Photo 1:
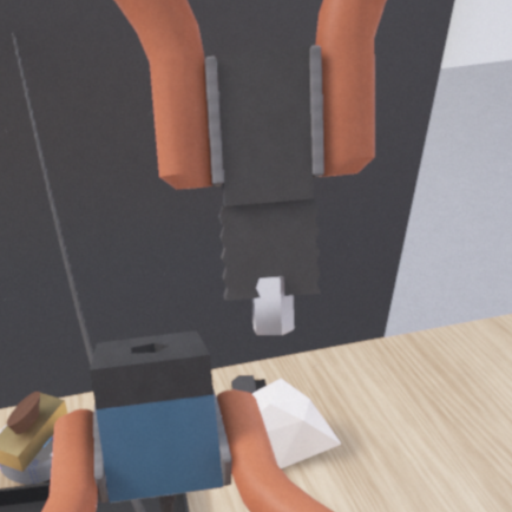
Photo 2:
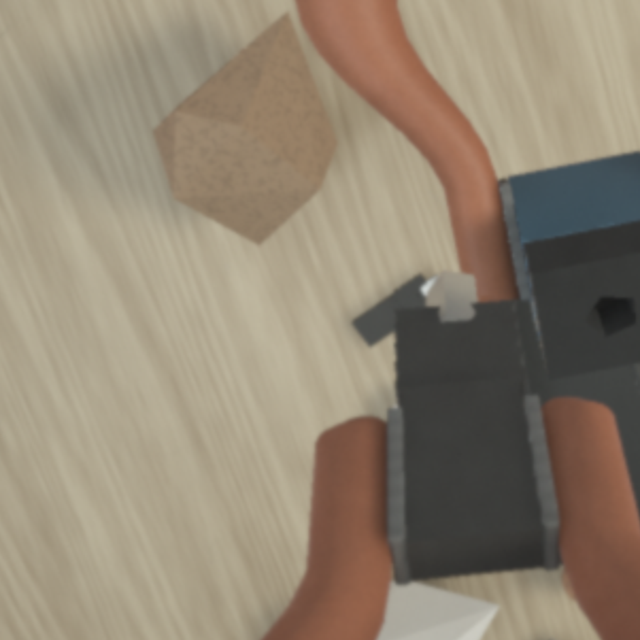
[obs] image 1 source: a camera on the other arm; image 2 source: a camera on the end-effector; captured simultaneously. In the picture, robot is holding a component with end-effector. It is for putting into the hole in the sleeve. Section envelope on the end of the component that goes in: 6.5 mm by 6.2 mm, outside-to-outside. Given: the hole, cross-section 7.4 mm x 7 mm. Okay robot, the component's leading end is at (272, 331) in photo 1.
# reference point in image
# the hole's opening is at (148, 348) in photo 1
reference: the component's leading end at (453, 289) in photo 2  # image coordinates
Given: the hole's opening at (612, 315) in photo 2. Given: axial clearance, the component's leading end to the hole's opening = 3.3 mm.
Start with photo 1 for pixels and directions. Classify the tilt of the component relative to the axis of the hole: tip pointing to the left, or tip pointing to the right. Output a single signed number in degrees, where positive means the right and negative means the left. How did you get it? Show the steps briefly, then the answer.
Tip at (272, 331)
30 mm back along its center line: (263, 132)
If it were straight, that would be at (257, 133)
The difference has a component of 6.1 px to the right
At about 6.89 px/mm, that's 6.1 / 6.89 = 0.9 mm
Its back end leans asin(0.9 / 30) = 2° that way, so its tip points to the left
So: -2
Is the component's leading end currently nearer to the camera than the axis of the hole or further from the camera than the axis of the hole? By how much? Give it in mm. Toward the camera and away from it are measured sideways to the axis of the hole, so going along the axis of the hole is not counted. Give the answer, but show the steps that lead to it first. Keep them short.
Photo 1: tip at (272, 331), hole at (148, 348)
Photo 2: tip at (453, 289), hole at (612, 315)
Let g be the gap along the axis, d the offset away from photo 1's camera, and s the offset to the right in photo 1
s ≈ 21.0 mm
In photo 1 it looks 0.3 mm out along the axis: 0.97 g + 0.24 d - 0.03 s = 0.3
In photo 2 it looks -9.1 mm out along the axis: 0.67 g + 0.72 d - 0.19 s = -9.1
Solving: g = 3.5 mm, d = -10.4 mm
So: Nearer, 10.4 mm
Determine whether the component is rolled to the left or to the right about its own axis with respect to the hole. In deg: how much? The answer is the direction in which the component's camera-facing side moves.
Left, 7°
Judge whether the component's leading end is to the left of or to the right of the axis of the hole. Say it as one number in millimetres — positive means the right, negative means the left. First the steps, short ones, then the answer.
Tip at (272, 331), hole at (148, 348)
Gap along the axis ≈ 3.3 mm
Pushed straight in, it lands at (273, 351)
Its miss has a component of 124.2 px to the right
Scale that way ≈ 5.91 px/mm
Offset = 124.2 / 5.91 = 21.0 mm
So: 21.0
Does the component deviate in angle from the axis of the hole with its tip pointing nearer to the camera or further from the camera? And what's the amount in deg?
0°
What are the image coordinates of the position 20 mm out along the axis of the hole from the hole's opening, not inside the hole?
(134, 236)
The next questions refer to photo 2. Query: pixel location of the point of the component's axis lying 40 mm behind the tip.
(475, 552)
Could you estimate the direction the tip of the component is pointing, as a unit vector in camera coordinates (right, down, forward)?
[-0.09, -0.61, 0.78]
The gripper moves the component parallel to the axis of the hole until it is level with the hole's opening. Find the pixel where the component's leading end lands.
(450, 273)
